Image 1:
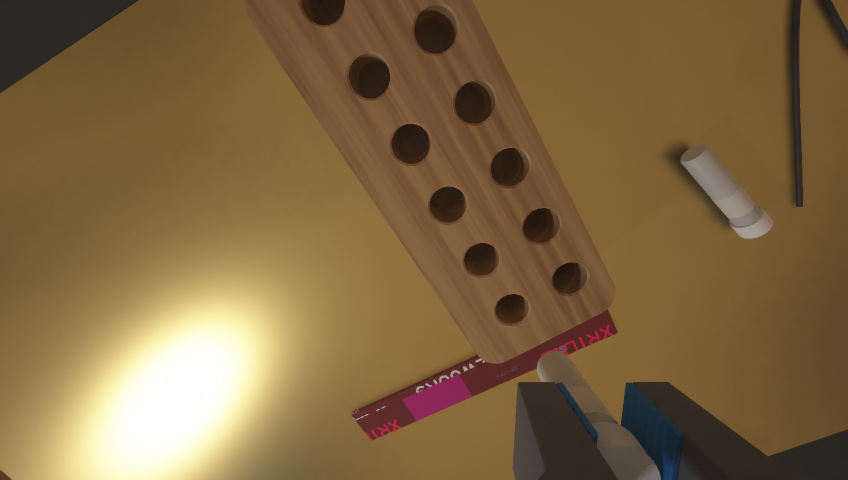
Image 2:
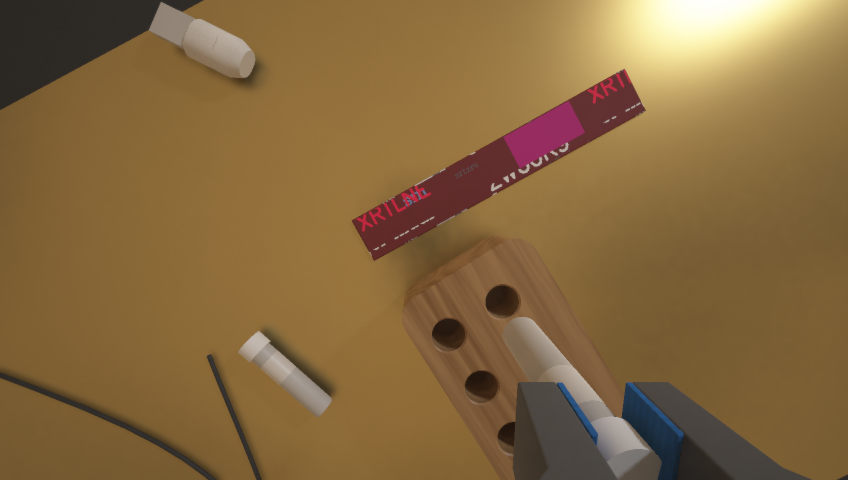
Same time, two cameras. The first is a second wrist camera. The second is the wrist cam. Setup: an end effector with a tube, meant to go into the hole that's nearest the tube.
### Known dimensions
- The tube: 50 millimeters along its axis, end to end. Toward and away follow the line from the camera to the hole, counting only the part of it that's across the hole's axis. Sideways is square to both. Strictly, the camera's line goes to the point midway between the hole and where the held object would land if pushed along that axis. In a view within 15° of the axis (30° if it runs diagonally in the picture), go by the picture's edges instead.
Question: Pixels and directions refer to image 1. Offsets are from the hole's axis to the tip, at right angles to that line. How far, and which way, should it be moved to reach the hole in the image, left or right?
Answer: 3.6 mm left

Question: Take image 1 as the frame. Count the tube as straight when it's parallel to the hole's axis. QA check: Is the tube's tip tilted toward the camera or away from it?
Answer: The tip is tilted 16° away from the camera.

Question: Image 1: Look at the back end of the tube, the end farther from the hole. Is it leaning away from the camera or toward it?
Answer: Toward it
